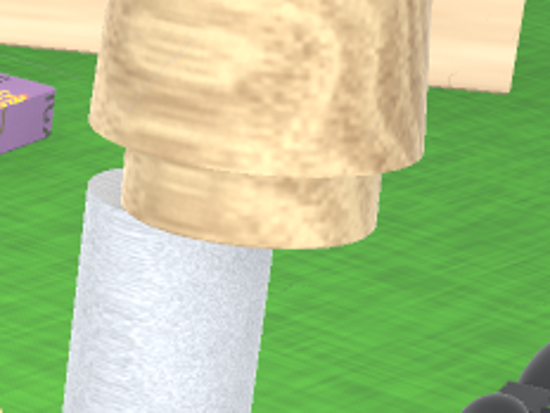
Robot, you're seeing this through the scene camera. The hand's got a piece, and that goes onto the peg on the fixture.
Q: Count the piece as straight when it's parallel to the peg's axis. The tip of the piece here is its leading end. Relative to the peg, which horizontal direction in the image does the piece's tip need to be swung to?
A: Left

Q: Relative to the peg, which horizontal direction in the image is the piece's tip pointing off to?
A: Right

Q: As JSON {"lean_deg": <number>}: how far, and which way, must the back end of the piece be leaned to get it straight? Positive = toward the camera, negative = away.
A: {"lean_deg": 2}

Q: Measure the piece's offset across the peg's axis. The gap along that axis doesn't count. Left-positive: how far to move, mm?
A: 7.4 mm

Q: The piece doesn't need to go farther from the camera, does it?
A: Yes, it does.

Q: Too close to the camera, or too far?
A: Too close.

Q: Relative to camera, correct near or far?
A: Far
